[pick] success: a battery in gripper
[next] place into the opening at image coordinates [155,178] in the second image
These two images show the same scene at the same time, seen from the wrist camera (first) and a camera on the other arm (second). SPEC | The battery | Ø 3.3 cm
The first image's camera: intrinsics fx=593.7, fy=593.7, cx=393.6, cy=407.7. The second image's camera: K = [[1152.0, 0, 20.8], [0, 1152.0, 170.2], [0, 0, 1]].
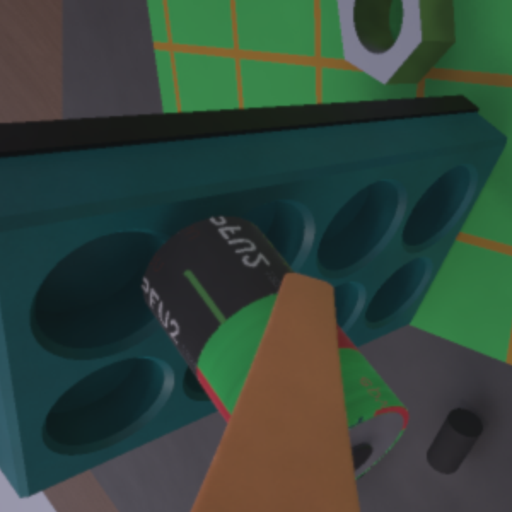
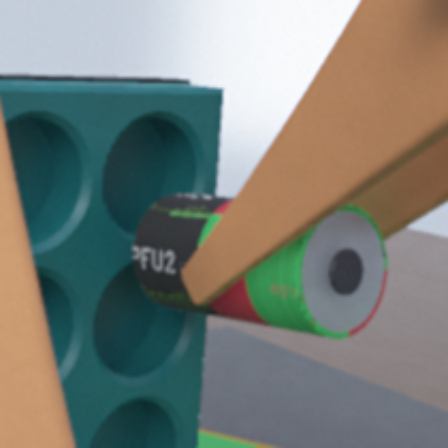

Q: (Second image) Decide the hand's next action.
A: Swing the battery's back end 6° toward the bottom of the picture, pivoting on its tip. Shift the battery 18.6 mm toward the top of the picture and 10.6 mm to the near side. Then guide it straight in.
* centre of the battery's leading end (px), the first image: (207, 271)
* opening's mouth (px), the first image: (117, 298)
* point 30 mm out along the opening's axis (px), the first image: (191, 387)
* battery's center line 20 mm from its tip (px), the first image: (249, 327)
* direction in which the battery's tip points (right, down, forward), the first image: [-0.59, -0.73, 0.33]
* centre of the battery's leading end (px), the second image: (176, 250)
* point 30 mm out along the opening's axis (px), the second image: (228, 194)
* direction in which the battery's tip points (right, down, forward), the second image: [-0.56, -0.03, 0.83]
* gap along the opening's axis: 4.7 mm
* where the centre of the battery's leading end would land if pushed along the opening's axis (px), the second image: (166, 247)
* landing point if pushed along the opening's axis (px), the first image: (196, 259)
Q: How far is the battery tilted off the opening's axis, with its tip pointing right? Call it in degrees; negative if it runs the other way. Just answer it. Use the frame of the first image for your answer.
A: 5
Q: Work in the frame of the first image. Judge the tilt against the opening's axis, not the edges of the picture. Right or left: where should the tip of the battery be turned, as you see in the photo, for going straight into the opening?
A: left
